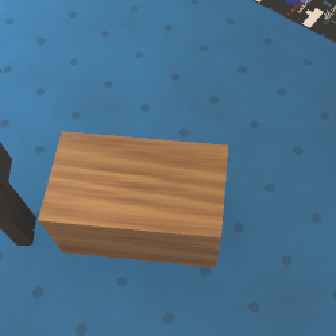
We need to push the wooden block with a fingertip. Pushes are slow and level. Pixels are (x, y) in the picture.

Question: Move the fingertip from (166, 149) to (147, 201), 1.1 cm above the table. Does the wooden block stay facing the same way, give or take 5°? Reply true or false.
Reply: true
